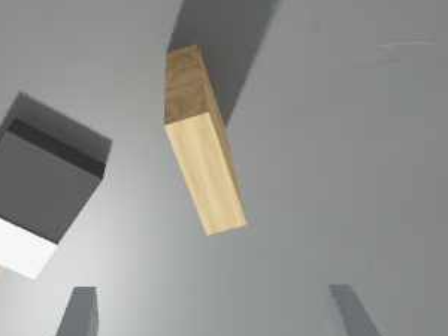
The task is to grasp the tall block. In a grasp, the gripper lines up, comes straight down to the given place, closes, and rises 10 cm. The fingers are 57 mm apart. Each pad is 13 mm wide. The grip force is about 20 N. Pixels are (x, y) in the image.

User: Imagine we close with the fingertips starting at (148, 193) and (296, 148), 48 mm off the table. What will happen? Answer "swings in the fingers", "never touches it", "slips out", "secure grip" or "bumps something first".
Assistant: secure grip
